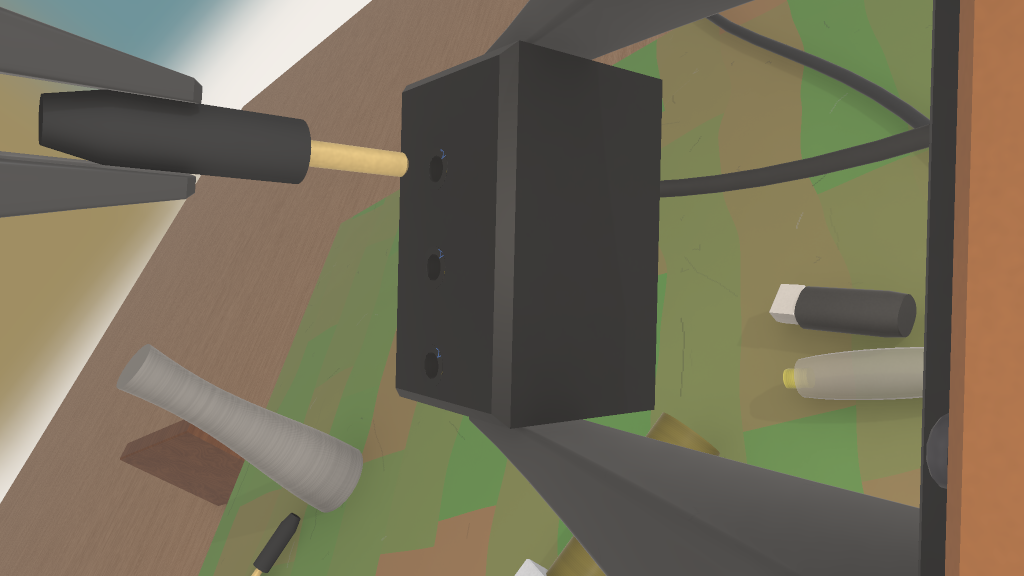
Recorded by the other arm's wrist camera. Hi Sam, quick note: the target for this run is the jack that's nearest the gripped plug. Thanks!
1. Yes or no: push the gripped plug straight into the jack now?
Yes. It's lined up and straight, so guide it straight in.

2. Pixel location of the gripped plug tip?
(404, 165)

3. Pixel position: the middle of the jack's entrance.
(435, 169)

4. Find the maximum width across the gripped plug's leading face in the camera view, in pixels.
17 px

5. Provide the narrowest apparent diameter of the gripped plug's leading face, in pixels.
8 px

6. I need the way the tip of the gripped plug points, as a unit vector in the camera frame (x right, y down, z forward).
[0.80, 0.01, 0.60]

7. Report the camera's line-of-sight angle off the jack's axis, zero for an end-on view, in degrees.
59°

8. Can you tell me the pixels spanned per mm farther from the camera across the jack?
3.0

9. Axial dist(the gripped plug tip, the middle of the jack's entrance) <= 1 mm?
No

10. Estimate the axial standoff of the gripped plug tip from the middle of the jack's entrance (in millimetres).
6.1 mm

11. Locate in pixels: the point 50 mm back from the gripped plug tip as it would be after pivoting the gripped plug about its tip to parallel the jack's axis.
(47, 119)

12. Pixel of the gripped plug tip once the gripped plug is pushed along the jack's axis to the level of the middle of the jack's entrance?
(436, 169)
